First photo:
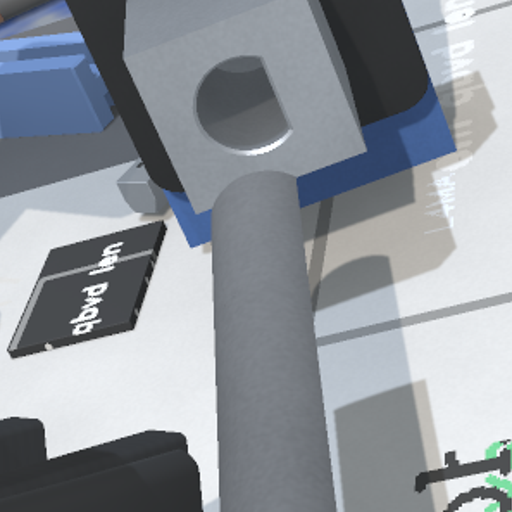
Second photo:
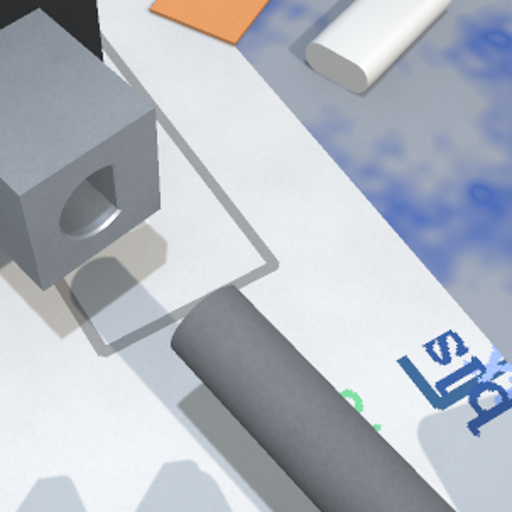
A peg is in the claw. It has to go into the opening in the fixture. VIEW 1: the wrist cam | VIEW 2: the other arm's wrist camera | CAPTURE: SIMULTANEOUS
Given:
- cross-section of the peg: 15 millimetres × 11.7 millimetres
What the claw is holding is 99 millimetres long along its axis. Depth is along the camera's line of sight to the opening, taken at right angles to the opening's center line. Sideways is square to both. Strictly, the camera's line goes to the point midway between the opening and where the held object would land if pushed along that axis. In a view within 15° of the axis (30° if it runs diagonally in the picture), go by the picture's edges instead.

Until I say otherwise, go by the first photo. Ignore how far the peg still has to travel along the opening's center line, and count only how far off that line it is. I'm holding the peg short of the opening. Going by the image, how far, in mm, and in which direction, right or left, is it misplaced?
1 mm, right
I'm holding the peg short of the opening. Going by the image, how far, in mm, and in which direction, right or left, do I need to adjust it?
1 mm, left
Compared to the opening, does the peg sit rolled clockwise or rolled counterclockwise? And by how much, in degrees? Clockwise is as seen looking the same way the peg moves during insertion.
Clockwise, 17°
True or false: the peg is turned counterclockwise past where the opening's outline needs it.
False
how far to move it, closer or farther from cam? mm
closer, 4 mm
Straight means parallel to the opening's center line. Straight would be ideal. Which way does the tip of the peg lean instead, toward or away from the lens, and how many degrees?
Toward the lens, 3°
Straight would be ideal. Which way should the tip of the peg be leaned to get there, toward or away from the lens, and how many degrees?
Away from the lens, 3°
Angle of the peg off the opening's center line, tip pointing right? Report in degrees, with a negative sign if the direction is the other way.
+1
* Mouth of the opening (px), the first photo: (247, 105)
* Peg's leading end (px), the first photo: (266, 219)
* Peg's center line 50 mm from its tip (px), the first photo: (289, 473)
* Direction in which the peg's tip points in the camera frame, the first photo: [-0.04, -0.52, 0.86]
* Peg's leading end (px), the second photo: (205, 318)
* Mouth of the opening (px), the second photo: (97, 203)
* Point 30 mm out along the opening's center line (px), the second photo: (214, 313)
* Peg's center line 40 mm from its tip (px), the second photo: (377, 500)
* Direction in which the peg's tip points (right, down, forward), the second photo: [-0.65, -0.67, 0.35]
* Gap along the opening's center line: 28 mm
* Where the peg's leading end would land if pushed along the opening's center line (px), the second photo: (98, 216)
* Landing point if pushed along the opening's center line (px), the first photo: (255, 127)
